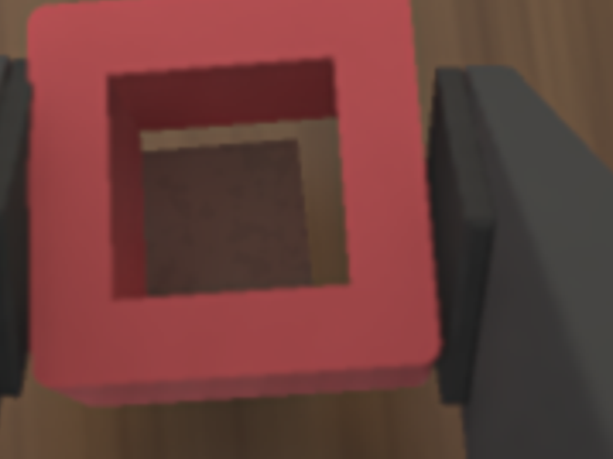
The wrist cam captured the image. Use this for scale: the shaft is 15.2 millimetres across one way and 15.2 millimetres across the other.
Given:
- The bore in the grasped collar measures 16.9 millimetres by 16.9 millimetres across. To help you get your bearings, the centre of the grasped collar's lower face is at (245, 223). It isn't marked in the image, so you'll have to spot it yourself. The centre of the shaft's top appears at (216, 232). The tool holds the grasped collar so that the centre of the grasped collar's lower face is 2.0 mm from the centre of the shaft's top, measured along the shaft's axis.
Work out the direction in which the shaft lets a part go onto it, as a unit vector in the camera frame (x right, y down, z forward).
[-0.02, 0.28, 0.96]

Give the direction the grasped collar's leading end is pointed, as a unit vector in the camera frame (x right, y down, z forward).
[0.08, 0.26, 0.96]

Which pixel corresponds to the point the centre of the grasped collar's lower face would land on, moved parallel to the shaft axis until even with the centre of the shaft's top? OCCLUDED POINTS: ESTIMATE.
(245, 228)

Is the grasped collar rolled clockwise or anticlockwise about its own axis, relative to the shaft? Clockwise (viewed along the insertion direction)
clockwise

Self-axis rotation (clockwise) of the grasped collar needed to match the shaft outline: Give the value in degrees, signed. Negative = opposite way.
-2

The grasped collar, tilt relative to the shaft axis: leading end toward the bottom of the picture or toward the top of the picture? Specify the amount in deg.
up, 1°

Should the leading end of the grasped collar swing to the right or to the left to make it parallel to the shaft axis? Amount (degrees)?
left, 6°

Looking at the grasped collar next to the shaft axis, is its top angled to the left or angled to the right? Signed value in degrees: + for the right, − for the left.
-6

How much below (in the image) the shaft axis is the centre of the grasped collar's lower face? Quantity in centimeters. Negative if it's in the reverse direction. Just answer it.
-0.04

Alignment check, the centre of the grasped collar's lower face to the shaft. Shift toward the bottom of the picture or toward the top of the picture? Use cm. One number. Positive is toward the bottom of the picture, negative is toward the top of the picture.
0.04

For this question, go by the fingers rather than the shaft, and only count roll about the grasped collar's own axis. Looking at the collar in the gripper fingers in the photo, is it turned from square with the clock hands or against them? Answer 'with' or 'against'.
against
